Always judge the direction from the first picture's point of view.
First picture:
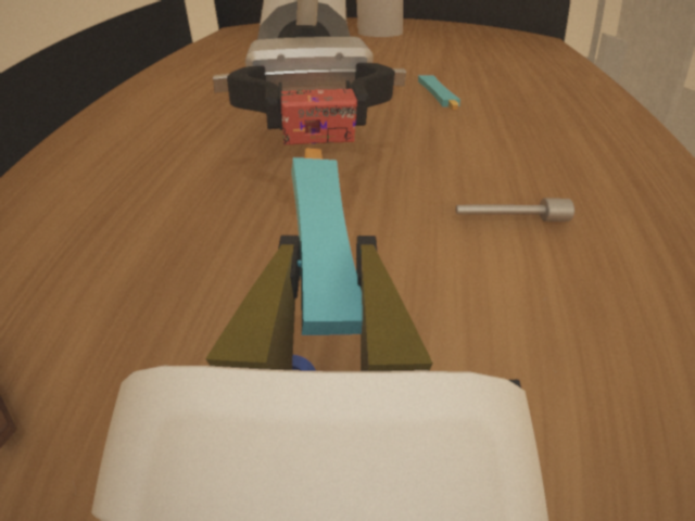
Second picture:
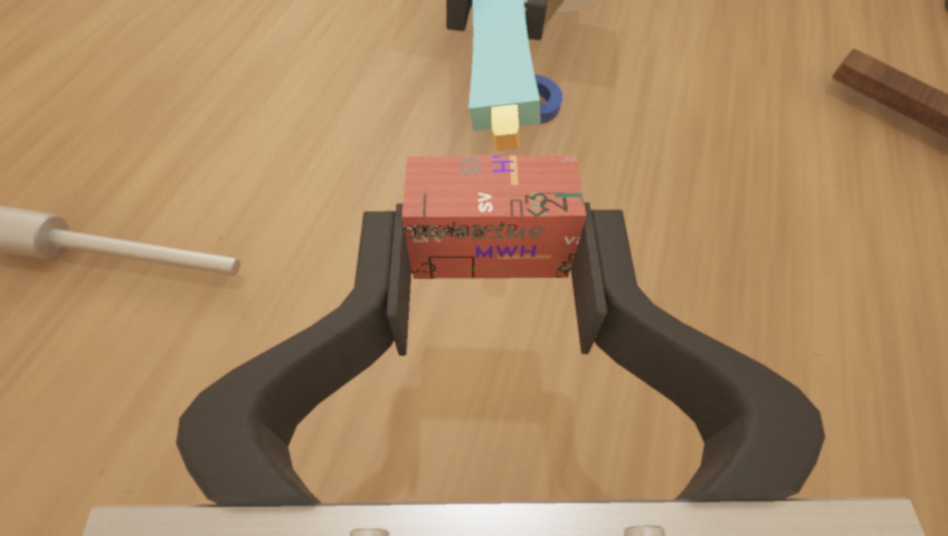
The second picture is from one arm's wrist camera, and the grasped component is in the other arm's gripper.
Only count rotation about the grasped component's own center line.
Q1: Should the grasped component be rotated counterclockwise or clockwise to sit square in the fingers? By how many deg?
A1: counterclockwise, 10.3°
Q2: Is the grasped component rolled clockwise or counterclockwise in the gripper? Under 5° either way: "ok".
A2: clockwise
